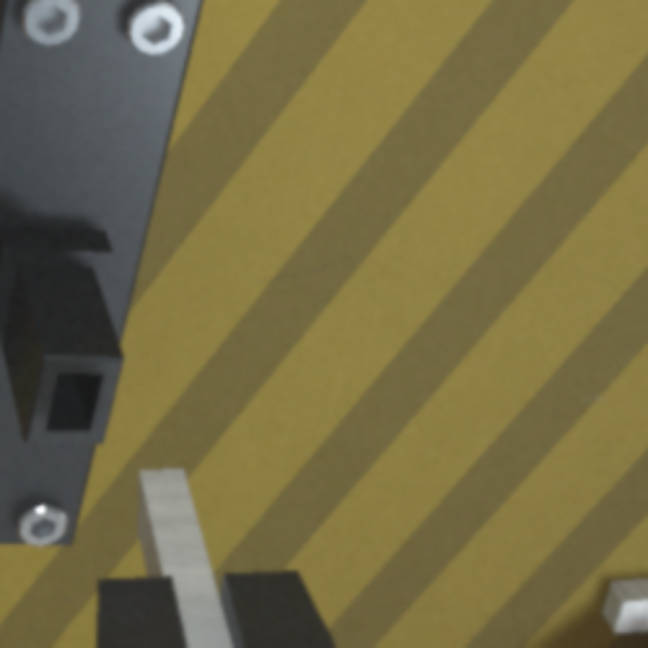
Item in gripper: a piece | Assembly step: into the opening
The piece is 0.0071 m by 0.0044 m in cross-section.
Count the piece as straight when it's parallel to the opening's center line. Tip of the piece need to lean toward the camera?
Yes
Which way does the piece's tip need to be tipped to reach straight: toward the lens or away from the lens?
Toward the lens, by 8°.
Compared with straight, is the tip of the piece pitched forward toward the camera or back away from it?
The tip is pitched back away from the camera.
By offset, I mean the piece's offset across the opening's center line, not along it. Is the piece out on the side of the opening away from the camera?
Yes
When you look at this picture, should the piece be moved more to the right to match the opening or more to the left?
left
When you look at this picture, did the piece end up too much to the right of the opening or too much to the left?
right
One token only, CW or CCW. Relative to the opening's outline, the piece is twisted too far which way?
CCW
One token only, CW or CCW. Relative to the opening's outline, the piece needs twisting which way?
CW
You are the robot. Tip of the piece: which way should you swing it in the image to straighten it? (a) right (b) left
b
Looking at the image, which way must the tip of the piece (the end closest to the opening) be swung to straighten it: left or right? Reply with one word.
left
